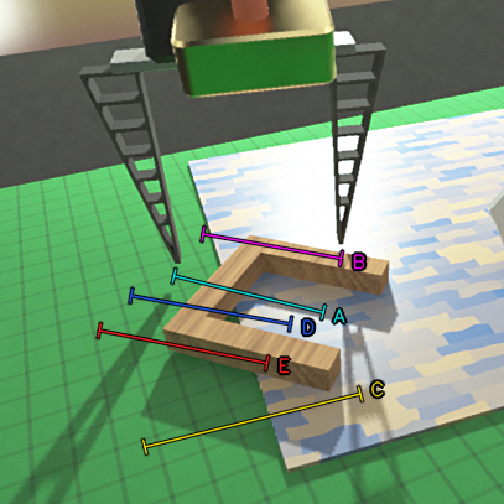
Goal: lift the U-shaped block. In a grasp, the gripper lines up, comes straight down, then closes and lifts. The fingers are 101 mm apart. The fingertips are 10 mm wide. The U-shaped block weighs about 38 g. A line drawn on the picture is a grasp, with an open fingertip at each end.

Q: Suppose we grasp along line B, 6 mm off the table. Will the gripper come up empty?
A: Yes.
